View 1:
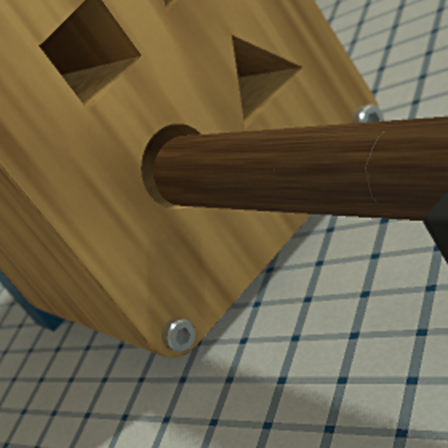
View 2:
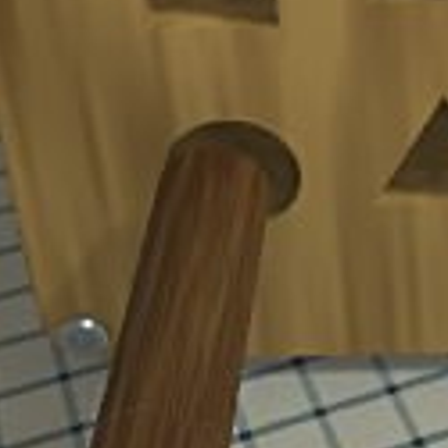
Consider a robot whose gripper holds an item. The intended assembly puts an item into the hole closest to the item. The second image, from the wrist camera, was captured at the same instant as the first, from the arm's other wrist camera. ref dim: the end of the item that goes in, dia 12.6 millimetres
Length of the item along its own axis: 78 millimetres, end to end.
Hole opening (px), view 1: (177,166)
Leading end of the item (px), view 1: (183,171)
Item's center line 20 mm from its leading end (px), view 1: (277,170)
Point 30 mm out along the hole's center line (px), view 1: (325,166)
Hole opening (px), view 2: (232,175)
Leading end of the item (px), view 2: (214,190)
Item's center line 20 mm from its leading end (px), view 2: (189,312)
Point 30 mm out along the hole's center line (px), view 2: (193,363)
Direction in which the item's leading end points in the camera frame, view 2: [0.00, -0.50, 0.87]
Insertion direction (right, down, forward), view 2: [0.00, -0.50, 0.87]
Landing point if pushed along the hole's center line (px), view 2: (218,172)
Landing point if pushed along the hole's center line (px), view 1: (170,171)
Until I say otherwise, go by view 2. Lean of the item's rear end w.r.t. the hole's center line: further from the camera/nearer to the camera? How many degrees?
0.3° nearer
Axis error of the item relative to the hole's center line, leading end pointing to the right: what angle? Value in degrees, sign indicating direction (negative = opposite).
-0.4
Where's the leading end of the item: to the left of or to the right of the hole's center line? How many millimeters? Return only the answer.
1.7 mm left
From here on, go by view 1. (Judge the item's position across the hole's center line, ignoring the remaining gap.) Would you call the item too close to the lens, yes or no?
Yes
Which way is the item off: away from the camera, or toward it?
toward
